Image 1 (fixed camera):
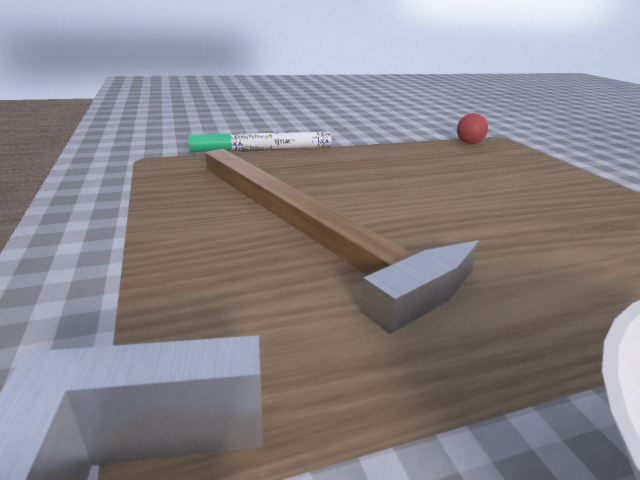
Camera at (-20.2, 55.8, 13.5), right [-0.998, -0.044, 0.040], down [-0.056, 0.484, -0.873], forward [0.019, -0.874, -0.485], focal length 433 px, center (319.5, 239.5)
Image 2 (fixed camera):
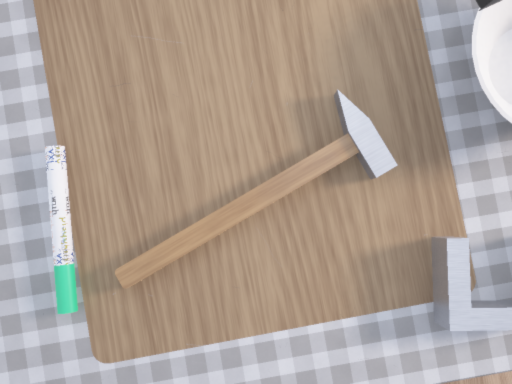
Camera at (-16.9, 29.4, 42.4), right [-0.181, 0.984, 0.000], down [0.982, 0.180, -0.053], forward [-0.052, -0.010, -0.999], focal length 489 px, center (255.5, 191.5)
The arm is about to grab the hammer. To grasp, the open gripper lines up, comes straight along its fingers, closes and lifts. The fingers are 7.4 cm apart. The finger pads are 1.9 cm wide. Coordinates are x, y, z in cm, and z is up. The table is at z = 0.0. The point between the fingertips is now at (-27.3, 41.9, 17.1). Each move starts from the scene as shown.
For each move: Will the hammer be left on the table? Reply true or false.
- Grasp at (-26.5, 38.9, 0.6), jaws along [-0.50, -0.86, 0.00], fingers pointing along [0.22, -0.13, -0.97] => true
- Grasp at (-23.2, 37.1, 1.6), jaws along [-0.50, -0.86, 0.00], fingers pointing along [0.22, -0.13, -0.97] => true
